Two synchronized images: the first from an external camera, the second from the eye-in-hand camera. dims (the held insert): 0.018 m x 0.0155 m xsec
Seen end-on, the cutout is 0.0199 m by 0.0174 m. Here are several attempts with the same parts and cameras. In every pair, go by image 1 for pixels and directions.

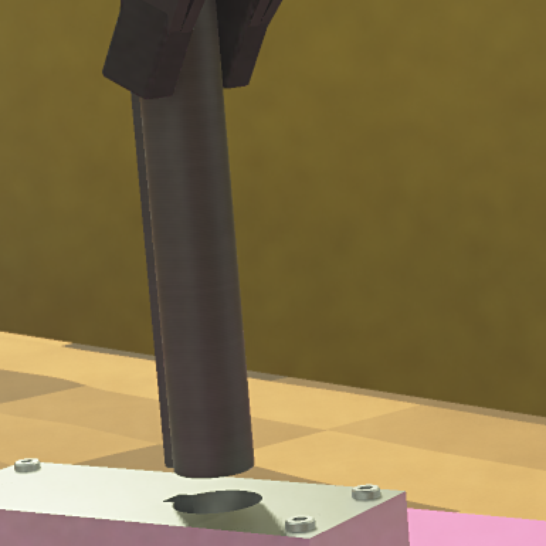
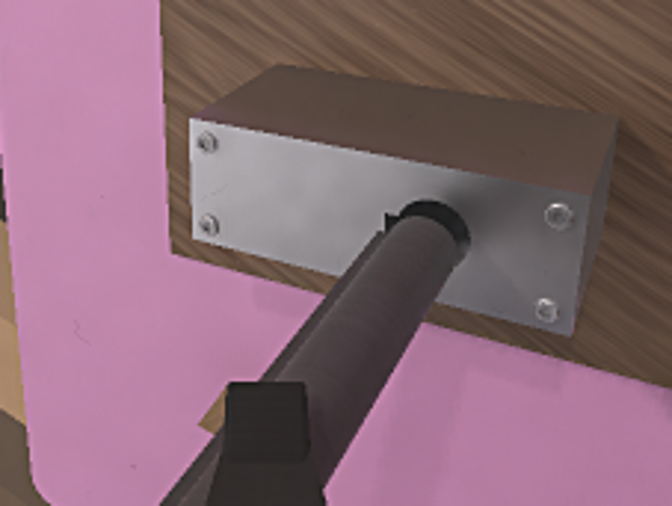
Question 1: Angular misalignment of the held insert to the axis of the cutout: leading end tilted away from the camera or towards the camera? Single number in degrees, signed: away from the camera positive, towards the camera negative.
0.0
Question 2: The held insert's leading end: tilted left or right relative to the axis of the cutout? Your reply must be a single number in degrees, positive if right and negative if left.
0.0
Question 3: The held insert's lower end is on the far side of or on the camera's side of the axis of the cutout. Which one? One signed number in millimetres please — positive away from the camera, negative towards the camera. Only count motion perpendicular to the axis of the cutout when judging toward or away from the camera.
0.0
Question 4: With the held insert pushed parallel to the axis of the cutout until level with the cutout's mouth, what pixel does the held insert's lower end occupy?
(217, 501)
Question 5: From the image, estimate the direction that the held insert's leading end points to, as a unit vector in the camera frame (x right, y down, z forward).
[0.07, 0.98, 0.16]

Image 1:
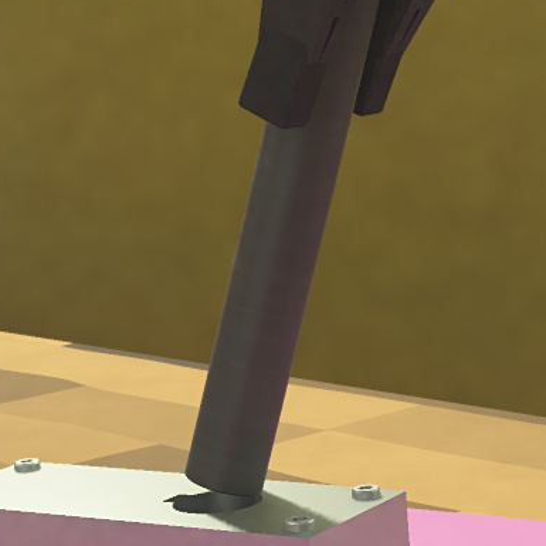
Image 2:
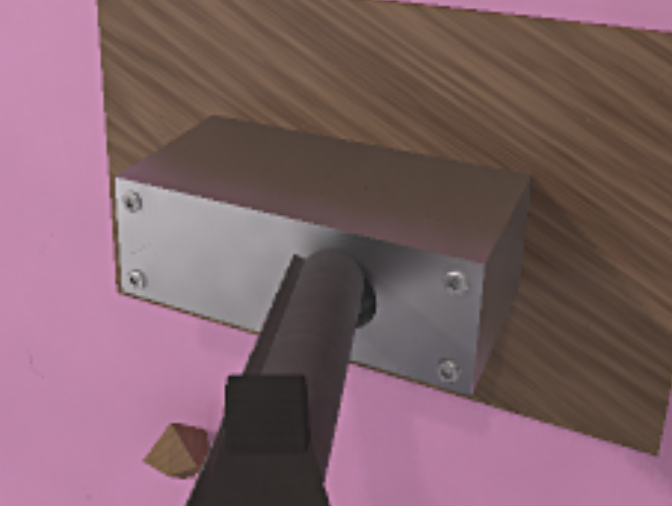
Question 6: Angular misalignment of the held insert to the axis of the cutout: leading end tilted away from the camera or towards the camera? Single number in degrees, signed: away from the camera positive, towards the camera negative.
3.0
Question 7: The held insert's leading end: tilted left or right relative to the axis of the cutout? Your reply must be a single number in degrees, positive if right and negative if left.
-17.5
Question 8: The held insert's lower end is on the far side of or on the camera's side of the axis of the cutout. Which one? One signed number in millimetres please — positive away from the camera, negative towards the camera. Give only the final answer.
5.0
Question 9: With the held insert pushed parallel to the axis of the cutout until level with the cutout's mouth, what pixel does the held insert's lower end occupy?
(224, 494)
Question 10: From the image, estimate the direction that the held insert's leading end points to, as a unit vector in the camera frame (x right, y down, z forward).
[-0.23, 0.96, 0.18]

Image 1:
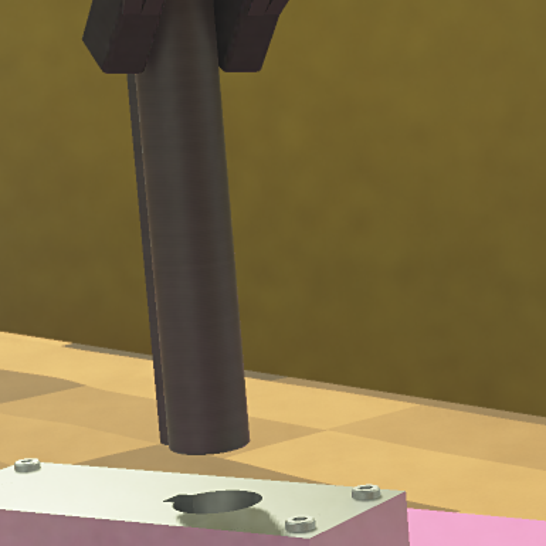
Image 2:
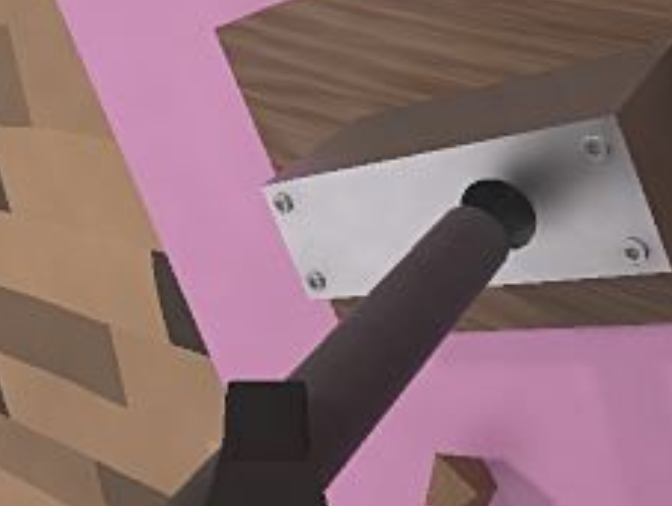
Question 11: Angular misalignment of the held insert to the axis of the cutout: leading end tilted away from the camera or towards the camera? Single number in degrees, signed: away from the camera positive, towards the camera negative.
0.2
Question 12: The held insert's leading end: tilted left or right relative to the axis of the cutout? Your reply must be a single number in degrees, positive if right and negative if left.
-0.1
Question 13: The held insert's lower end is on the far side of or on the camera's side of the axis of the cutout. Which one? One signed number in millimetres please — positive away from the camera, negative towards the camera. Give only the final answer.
0.4
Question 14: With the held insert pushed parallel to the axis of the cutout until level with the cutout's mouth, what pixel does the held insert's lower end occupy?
(214, 501)
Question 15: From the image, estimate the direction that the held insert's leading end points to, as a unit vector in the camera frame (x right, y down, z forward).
[0.07, 0.98, 0.17]

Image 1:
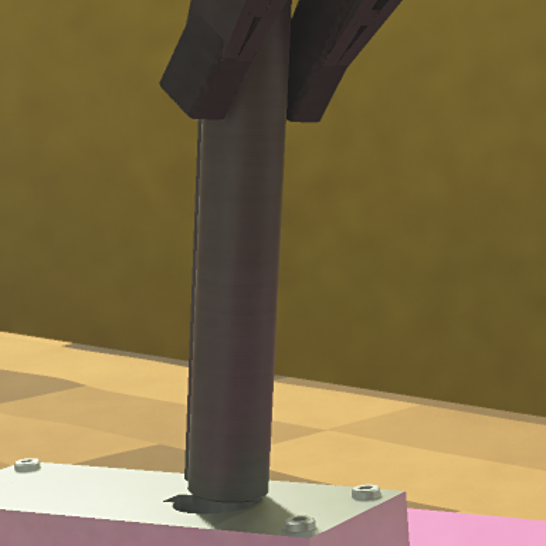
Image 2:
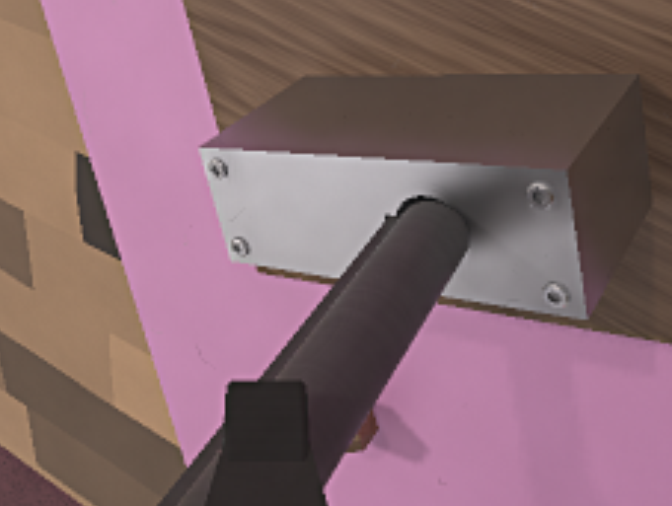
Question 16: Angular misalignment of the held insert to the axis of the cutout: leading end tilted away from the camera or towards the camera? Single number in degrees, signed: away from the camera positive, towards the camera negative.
2.8
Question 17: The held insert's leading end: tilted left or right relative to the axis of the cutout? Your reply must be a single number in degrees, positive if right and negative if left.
-7.1
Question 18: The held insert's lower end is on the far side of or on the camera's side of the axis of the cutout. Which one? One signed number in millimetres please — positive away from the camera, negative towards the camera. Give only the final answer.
-0.5
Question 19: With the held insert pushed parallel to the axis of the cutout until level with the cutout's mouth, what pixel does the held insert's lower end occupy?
(228, 501)
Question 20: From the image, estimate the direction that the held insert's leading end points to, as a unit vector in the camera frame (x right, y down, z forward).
[-0.06, 0.98, 0.20]
